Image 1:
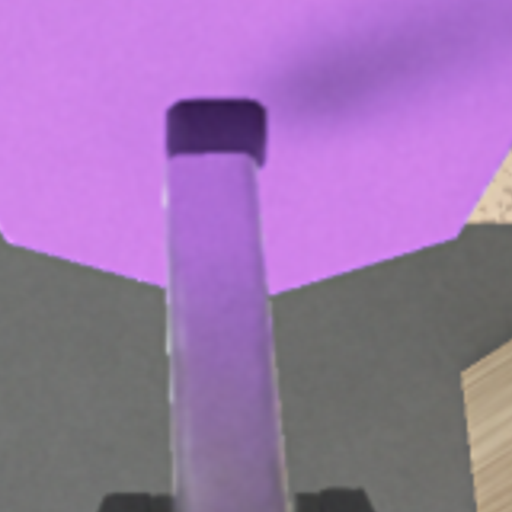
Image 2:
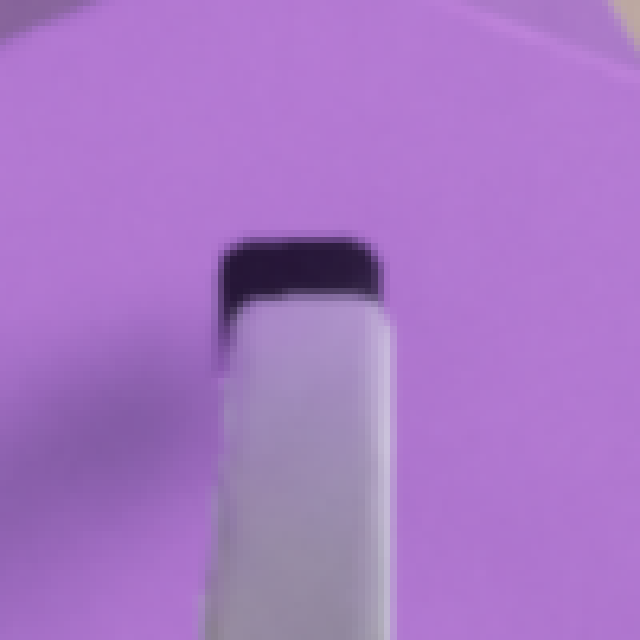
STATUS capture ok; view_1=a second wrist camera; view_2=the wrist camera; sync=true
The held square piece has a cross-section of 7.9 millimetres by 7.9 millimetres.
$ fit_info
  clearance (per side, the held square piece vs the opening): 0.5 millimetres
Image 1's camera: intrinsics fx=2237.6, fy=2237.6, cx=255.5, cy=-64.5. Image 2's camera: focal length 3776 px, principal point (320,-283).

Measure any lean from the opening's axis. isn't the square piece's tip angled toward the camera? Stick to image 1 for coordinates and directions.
no
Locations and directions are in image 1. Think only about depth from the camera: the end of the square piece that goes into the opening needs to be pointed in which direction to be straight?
Toward the camera
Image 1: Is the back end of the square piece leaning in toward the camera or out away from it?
toward
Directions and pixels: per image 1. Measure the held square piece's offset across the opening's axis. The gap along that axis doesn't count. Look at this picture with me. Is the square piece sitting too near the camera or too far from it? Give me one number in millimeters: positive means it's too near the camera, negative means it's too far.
+1 mm
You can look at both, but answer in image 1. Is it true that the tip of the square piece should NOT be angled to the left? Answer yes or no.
yes
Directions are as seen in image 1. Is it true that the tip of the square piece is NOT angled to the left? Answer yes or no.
no
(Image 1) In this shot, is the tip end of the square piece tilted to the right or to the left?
It's tilted to the left.
